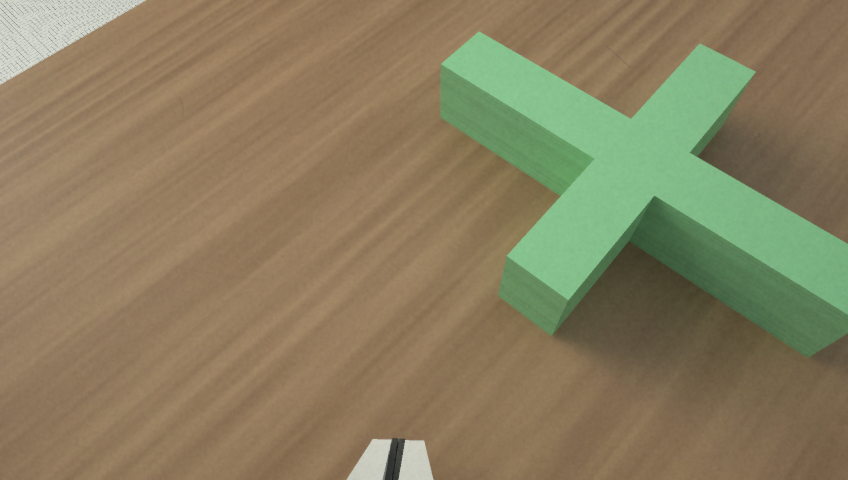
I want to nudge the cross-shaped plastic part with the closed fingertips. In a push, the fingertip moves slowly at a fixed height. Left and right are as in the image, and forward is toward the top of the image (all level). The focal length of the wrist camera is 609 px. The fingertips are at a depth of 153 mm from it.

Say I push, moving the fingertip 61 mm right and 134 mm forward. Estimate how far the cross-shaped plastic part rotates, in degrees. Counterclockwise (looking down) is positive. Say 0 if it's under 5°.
-59

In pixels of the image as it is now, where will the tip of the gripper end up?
[577, 63]

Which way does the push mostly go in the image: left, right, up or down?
up

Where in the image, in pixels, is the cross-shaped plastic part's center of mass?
[629, 181]
